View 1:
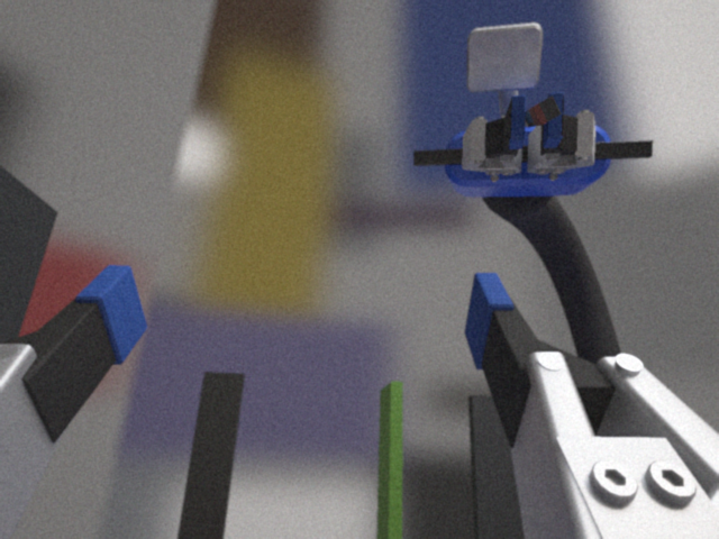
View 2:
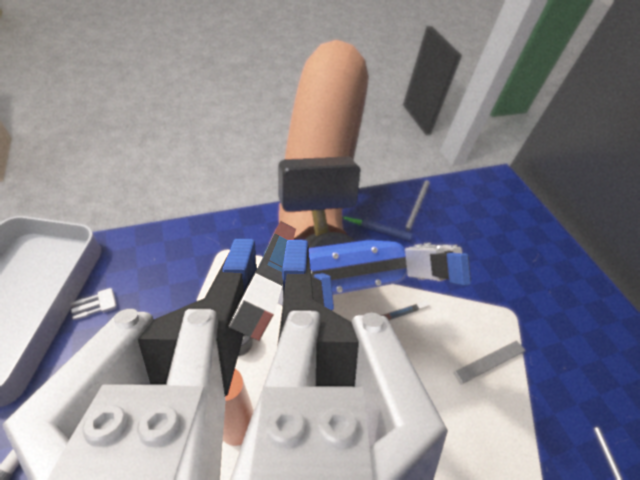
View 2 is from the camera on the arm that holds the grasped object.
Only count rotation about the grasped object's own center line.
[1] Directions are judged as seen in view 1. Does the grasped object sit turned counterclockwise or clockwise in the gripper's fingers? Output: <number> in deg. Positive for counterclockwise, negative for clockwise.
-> 26.9

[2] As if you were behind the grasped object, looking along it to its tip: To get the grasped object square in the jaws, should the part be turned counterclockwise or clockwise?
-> counterclockwise

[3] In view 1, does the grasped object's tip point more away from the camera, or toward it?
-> toward

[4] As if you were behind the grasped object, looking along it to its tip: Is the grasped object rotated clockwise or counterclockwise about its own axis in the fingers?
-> clockwise

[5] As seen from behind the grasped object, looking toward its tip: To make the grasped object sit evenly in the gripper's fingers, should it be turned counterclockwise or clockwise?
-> counterclockwise
